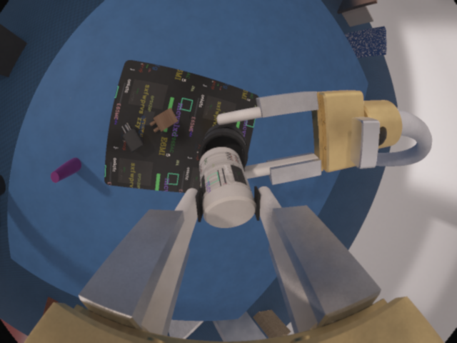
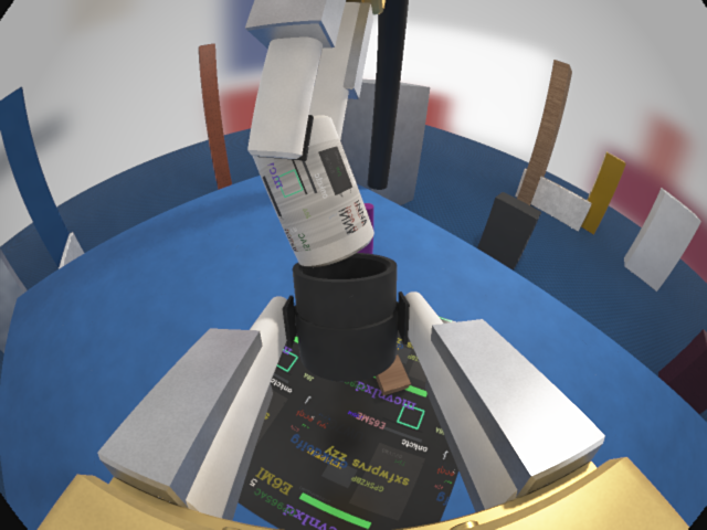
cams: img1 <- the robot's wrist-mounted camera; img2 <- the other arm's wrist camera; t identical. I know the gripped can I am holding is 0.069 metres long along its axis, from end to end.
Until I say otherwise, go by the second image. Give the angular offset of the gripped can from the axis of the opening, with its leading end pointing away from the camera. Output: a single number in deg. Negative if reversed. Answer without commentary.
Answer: 6

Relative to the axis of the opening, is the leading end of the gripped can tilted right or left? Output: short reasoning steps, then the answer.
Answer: Leading end at [336, 248]
50 mm back along its center line: [302, 163]
If it were straight, that would be at [334, 157]
The difference has a component of 31.2 px left
At about 1.89 px/mm, that's 31.2 / 1.89 = 16.5 mm
Its back end leans asin(16.5 / 50) = 19° that way, so its leading end points right
Answer: Right

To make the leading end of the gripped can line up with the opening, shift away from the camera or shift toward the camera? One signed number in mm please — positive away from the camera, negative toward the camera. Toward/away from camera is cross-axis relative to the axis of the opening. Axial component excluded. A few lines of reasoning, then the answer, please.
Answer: The second image: leading end at [336, 248], opening at [344, 264]
The first image: leading end at [219, 163], opening at [223, 156]
Let g be the gap along the axis, d the offset away from the second image's camera, and s the offset to the right in the second image
s ≈ -3.9 mm
In the second image it looks 8.9 mm out along the axis: 0.96 g + 0.27 d = 8.9
In the first image it looks -3.0 mm across the axis (right is positive): -0.94 d - 0.34 s = -3.0
Solving: g = 8.0 mm, d = 4.6 mm
Answer: -4.6

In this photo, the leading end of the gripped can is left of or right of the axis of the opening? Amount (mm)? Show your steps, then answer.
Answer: Leading end at [336, 248], opening at [344, 264]
Gap along the axis ≈ 7.9 mm
Pushed straight in, it lands at [337, 262]
Its miss has a component of 7.0 px left
Scale that way ≈ 1.81 px/mm
Offset = 7.0 / 1.81 = 3.9 mm
Answer: Left, 3.9 mm
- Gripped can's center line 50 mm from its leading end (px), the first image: [227, 198]
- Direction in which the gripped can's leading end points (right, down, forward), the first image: [-0.18, -0.64, 0.75]
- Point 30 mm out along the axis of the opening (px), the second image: [342, 209]
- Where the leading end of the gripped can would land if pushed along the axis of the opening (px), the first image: [220, 160]

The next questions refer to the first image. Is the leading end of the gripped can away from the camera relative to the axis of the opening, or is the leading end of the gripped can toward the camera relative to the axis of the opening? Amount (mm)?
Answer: Away, 5.2 mm
